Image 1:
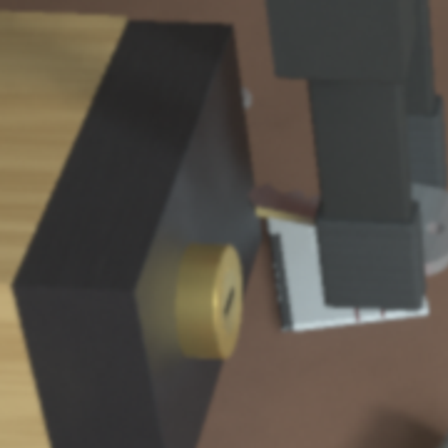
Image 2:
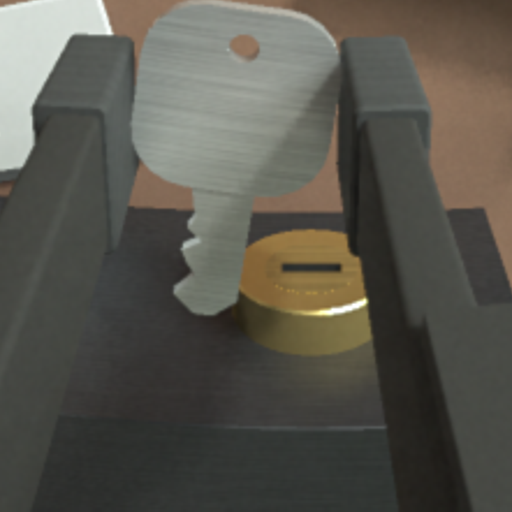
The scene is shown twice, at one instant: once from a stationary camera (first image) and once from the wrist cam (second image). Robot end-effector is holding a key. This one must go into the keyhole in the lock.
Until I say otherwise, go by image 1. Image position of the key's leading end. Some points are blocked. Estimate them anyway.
(250, 196)
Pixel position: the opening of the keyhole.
(229, 302)
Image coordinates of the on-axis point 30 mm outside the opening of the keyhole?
(363, 309)
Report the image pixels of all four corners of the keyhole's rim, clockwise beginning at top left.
(232, 283), (234, 293), (225, 320), (223, 310)
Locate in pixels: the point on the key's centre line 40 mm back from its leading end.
(425, 231)
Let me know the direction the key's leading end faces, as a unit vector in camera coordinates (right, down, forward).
[-0.97, -0.21, 0.14]
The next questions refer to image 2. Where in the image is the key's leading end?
(202, 310)
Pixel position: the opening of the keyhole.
(311, 268)
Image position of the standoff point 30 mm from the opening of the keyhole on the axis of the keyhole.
(314, 105)
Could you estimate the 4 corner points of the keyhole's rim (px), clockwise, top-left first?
(281, 263), (341, 263), (341, 272), (281, 272)
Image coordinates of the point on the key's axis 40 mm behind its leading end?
(241, 61)
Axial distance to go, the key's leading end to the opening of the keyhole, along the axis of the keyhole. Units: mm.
4 mm
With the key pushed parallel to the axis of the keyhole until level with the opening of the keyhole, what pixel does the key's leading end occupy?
(203, 329)
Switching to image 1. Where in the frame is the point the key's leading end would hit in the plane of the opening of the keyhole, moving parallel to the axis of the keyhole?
(234, 195)
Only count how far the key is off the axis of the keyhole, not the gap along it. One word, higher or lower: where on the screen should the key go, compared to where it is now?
lower
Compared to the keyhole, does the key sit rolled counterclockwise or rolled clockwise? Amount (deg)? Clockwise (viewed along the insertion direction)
counterclockwise, 2°
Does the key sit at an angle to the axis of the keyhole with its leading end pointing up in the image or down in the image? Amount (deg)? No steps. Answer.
up, 9°
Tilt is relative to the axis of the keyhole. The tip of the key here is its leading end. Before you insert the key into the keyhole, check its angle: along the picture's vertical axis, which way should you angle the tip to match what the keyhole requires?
Down
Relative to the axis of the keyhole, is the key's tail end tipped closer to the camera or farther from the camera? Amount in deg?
closer, 4°
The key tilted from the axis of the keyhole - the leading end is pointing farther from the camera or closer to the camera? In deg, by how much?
farther, 4°
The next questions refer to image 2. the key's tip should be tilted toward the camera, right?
no
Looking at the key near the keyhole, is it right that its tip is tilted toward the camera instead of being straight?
Yes
